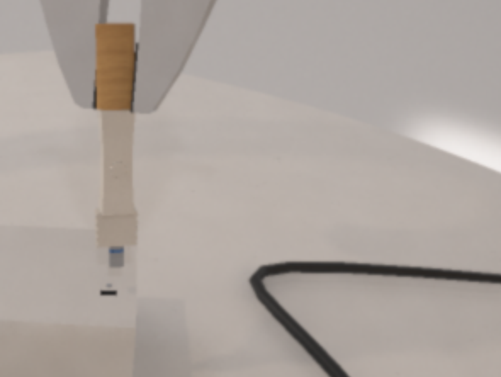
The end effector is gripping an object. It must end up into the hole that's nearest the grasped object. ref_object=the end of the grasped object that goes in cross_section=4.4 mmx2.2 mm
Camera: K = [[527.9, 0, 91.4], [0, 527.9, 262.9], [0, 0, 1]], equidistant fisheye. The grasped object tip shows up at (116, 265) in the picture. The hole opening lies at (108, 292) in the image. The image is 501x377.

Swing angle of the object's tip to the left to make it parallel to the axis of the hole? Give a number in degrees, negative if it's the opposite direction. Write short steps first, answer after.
Tip at (116, 265)
50 mm back along its center line: (115, 104)
If it were straight, that would be at (122, 105)
The difference has a component of 6.3 px to the left
At about 3.65 px/mm, that's 6.3 / 3.65 = 1.7 mm
Its upper end leans asin(1.7 / 50) = 2° that way, so its tip points to the right
So: 2
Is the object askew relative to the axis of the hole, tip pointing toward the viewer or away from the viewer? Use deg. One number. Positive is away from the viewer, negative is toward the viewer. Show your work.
If it were straight, the object would be seen about 62° from end-on
It's seen about 62° from end-on
Its upper end leans 62 - 62 = 0°
So: 0
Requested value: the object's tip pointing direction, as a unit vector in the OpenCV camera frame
[0.02, 0.89, 0.46]
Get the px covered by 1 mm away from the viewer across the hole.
1.6
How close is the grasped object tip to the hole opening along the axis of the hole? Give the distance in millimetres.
9.7 mm
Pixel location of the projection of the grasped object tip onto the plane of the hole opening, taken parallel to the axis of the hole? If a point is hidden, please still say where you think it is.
(114, 292)
